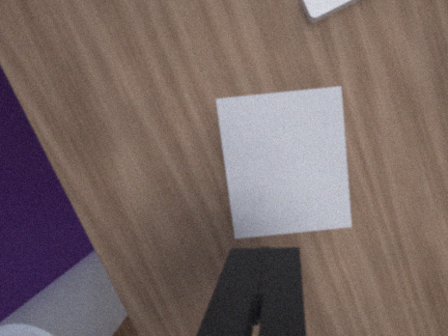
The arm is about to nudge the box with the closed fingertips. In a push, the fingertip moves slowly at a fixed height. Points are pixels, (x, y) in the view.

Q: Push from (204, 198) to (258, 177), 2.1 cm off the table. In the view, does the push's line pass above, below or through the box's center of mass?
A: Through it

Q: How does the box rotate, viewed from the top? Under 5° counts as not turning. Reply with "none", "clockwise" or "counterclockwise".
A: none
